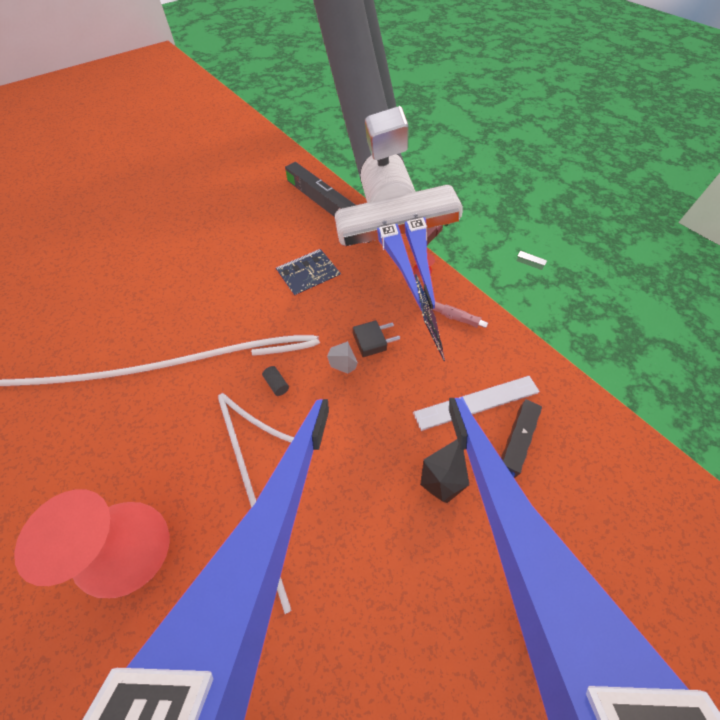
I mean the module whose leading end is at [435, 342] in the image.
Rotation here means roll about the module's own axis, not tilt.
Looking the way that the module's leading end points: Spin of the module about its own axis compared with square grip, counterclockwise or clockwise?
Clockwise

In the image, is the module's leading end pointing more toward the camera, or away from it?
Toward
